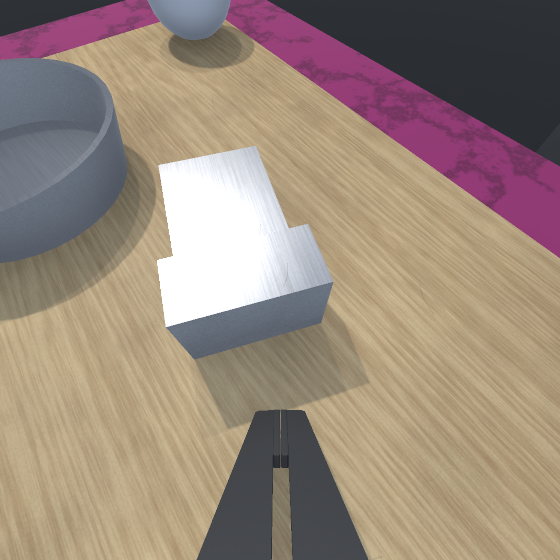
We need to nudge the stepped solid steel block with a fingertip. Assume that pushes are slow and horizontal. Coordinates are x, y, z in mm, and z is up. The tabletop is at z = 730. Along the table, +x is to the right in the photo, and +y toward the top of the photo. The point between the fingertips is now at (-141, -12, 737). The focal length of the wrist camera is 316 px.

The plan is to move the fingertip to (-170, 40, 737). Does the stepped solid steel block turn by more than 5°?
Yes.
